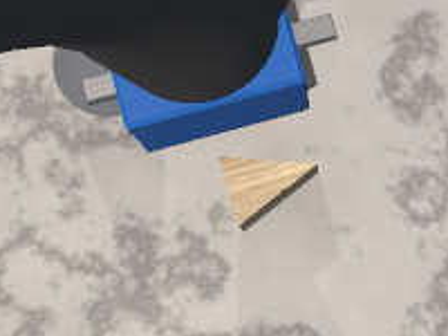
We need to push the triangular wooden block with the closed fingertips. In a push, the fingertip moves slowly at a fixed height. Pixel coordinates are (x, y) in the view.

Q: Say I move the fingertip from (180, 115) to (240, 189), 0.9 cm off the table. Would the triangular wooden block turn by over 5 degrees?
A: Yes
